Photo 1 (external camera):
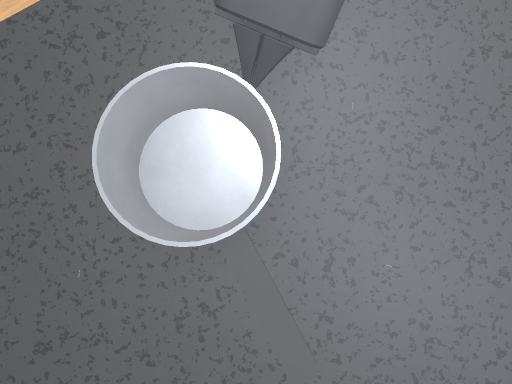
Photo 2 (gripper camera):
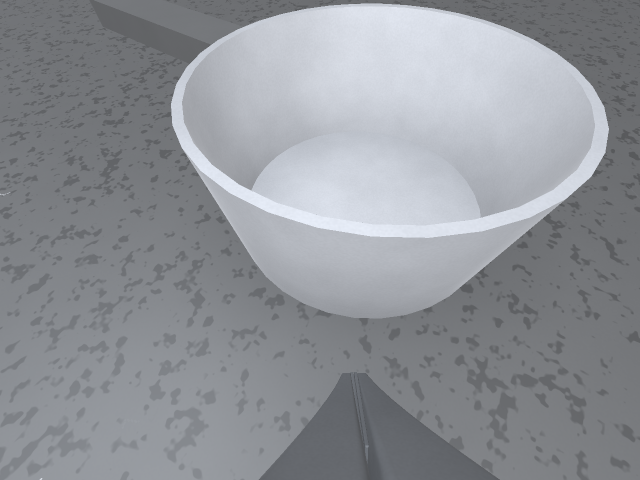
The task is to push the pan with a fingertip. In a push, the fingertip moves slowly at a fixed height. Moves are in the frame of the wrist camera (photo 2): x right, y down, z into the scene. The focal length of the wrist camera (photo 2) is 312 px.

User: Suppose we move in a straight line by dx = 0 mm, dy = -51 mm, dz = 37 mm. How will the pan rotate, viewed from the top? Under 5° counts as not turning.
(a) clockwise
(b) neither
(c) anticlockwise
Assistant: b

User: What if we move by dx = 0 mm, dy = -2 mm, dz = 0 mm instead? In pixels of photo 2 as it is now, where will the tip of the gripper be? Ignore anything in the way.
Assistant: [353, 378]

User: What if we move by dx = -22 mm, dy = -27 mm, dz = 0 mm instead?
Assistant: [289, 307]
